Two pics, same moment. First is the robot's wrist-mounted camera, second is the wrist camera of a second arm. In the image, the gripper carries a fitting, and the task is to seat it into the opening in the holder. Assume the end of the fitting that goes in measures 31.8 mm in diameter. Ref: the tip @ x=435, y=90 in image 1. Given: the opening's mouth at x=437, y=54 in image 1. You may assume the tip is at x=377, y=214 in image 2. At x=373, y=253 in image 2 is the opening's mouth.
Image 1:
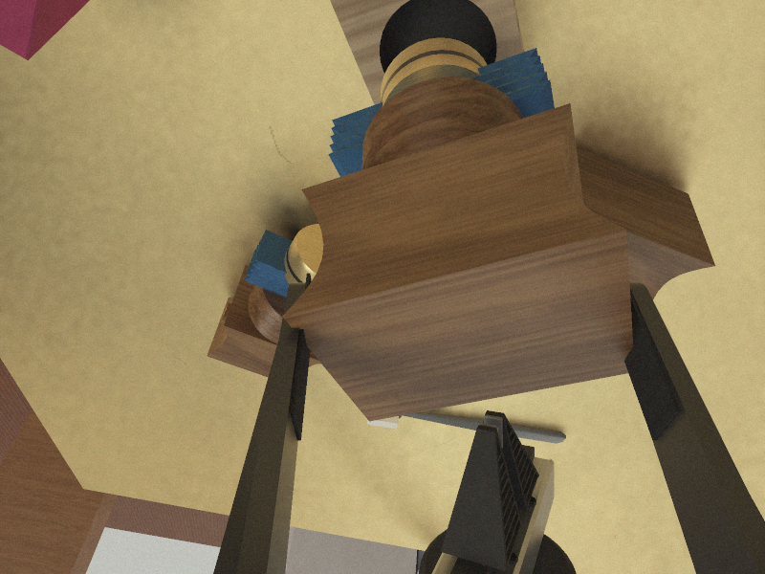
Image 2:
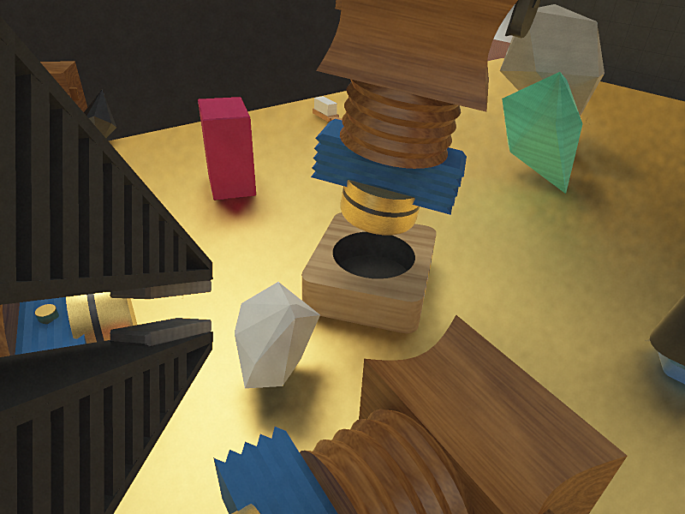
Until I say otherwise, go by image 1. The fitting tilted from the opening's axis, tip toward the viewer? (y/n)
No
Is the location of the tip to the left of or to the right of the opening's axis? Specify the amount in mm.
0.5 mm right
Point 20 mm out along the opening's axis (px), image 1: x=434, y=88
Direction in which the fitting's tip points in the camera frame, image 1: [0.00, -0.75, 0.66]
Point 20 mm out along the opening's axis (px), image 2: x=377, y=213
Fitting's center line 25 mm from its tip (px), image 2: x=390, y=158
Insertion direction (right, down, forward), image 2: [-0.04, 0.82, 0.58]
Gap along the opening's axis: 20.3 mm
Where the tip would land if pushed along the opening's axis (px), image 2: x=374, y=254
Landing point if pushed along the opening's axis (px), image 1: x=438, y=55
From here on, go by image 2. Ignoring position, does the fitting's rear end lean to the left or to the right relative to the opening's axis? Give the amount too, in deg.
7° right
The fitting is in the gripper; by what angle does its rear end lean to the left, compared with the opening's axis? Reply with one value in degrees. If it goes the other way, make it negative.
-7
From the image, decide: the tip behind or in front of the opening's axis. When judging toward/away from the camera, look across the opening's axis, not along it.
In front
